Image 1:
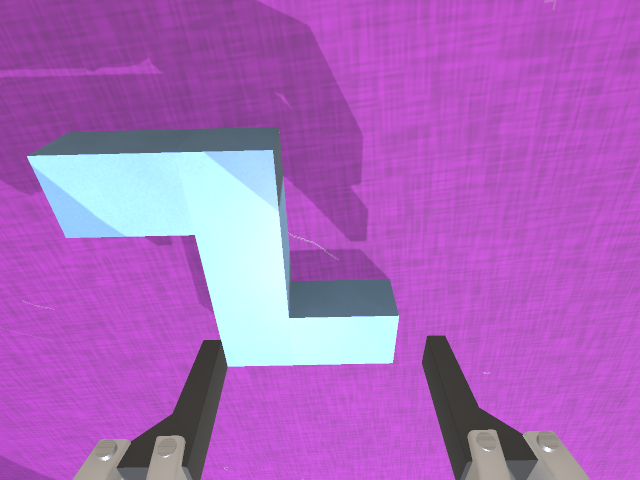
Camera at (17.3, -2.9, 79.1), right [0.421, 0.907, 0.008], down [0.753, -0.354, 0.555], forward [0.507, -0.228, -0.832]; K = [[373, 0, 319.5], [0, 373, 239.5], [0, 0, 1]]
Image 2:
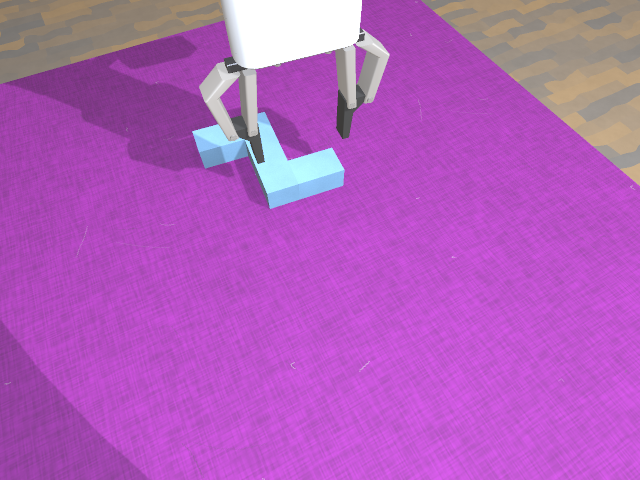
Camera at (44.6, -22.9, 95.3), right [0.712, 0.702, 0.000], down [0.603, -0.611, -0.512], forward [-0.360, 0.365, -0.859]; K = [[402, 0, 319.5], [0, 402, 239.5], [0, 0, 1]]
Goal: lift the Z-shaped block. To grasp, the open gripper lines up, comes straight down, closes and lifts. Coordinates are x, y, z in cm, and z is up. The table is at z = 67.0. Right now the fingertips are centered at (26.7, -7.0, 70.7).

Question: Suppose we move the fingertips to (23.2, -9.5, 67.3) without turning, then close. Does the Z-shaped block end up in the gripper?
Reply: Yes
